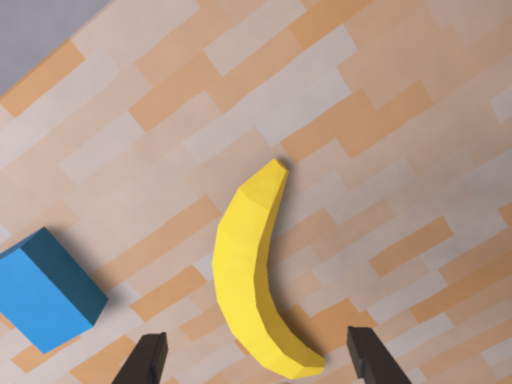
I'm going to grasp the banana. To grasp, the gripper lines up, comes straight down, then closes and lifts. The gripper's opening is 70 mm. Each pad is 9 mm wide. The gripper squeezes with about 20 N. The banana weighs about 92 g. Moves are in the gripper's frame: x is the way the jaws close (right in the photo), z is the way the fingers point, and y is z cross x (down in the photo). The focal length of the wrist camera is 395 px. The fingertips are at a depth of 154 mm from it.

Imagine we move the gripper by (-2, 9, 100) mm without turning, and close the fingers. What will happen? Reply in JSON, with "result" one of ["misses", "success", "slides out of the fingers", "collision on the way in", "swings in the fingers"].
{"result": "success"}

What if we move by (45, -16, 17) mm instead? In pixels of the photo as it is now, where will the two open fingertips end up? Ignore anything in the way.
(278, 277) and (446, 272)

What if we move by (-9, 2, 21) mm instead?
(157, 310) and (315, 305)
